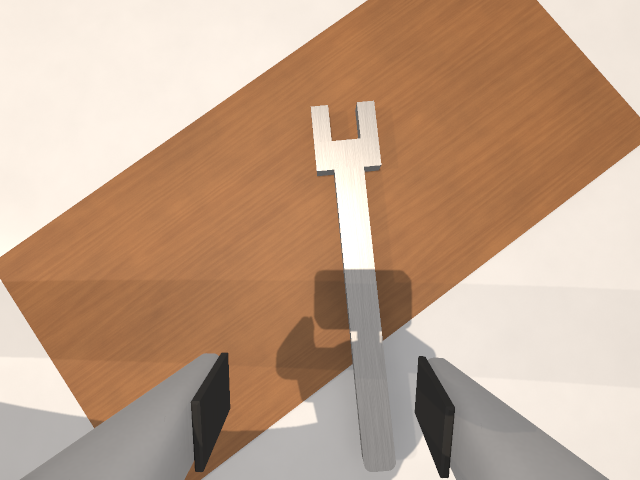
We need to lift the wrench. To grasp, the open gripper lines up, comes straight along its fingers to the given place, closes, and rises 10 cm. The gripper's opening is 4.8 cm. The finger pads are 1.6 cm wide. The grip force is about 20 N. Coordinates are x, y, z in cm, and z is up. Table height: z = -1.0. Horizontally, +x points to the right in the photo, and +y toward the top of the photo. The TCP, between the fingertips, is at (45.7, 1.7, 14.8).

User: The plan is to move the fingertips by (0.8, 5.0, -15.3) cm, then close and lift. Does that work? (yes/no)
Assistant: no

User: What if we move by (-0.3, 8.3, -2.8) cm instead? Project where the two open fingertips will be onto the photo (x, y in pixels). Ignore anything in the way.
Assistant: (251, 122) and (380, 123)

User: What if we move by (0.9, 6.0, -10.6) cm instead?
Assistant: (298, 218) and (377, 219)

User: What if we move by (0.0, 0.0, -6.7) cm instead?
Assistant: (271, 331) and (374, 333)

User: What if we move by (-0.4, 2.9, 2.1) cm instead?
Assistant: (185, 268) and (423, 272)

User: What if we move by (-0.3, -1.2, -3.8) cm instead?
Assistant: (251, 379) and (380, 382)

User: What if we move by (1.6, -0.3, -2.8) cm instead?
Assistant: (298, 363) and (439, 366)

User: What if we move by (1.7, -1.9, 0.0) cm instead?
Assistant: (293, 459) and (484, 464)

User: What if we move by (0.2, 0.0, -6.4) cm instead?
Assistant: (274, 333) and (379, 334)
